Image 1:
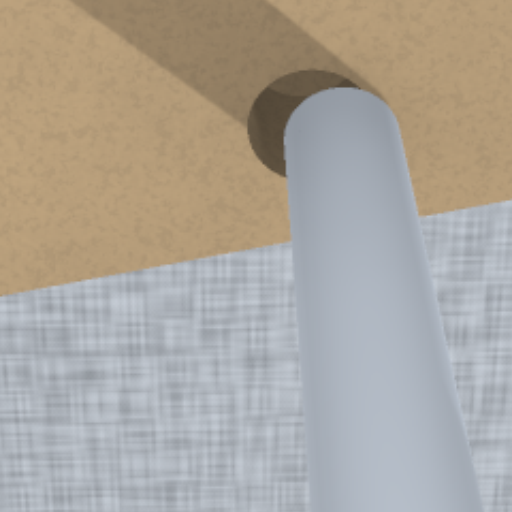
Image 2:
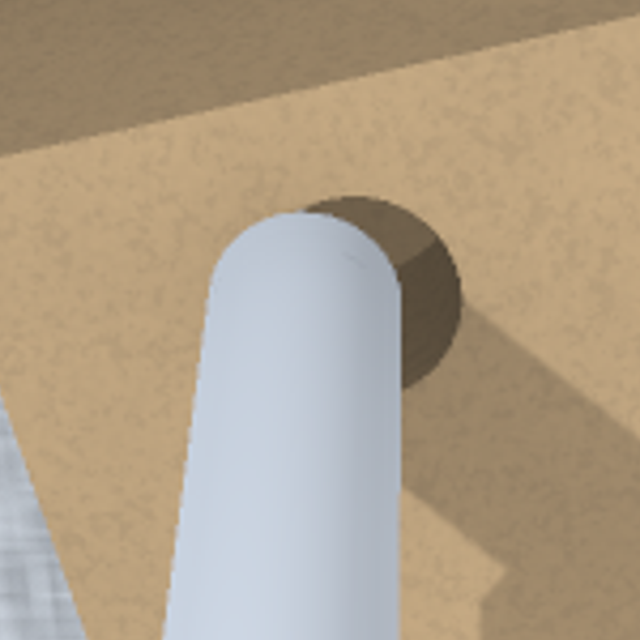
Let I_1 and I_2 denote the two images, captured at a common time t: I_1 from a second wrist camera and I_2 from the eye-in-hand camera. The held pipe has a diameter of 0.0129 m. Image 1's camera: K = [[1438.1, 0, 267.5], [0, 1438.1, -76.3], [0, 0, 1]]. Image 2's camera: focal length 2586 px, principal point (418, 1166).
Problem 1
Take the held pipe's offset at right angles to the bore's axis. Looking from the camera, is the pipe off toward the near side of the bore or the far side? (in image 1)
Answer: Far side
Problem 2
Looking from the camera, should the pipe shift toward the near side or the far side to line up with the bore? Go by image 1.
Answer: Near side
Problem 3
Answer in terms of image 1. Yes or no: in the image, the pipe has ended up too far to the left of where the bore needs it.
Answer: No
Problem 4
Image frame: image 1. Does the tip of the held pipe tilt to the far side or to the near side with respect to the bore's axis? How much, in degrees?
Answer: 0 deg
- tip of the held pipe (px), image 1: (341, 138)
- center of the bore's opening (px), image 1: (311, 126)
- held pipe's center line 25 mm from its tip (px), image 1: (361, 273)
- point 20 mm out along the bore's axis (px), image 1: (322, 228)
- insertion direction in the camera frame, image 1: [-0.03, -0.37, 0.93]
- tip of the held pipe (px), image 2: (305, 306)
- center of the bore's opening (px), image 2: (355, 301)
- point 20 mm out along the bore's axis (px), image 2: (349, 446)
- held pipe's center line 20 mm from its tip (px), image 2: (294, 453)
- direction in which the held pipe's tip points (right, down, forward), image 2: [0.00, -0.69, 0.73]
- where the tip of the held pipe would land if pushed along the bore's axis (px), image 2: (306, 294)
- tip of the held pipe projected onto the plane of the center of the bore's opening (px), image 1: (340, 130)
